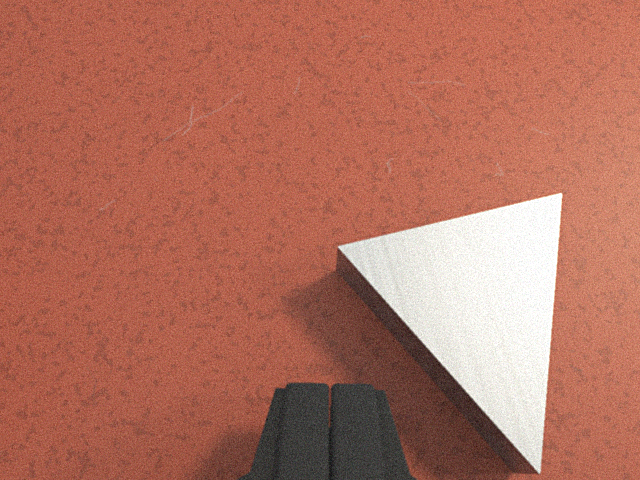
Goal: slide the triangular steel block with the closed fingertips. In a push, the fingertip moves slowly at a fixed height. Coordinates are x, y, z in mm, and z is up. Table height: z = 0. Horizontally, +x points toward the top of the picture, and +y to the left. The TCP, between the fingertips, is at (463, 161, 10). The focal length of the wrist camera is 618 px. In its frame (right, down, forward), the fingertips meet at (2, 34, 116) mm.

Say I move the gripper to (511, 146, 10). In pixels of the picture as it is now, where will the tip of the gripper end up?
(399, 188)

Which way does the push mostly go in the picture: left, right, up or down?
up

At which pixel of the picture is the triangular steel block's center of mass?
(468, 306)

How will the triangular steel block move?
It slides, and turns clockwise by about 40° (seen from above).

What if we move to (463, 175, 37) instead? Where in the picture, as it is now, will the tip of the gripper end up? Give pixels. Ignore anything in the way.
(236, 410)
